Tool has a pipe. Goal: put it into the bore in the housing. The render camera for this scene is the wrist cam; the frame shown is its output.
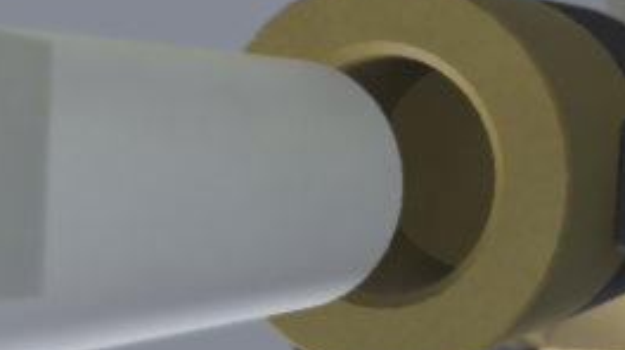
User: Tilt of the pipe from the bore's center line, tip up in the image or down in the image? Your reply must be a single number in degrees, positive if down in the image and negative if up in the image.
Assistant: 2

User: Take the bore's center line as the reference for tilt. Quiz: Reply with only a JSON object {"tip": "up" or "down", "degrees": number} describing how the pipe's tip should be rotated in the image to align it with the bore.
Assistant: {"tip": "up", "degrees": 2}

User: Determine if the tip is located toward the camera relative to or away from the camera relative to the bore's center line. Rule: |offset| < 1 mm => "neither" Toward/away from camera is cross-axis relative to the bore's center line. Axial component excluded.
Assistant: away

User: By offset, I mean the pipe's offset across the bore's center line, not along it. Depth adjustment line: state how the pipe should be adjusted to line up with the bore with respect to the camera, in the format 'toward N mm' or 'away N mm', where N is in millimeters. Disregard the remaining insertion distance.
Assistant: toward 2.4 mm

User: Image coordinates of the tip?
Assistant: (289, 183)

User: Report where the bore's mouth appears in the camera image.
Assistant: (377, 175)

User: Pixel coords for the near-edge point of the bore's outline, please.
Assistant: (490, 163)

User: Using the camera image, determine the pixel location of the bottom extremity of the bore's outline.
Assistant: (390, 296)

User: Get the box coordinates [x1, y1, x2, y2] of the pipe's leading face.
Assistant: [185, 60, 401, 307]

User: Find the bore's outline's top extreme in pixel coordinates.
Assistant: (365, 54)

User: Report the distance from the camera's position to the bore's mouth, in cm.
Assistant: 14.8 cm

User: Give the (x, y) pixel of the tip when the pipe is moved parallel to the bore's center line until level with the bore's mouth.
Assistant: (355, 176)

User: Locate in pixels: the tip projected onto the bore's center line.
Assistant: (313, 181)
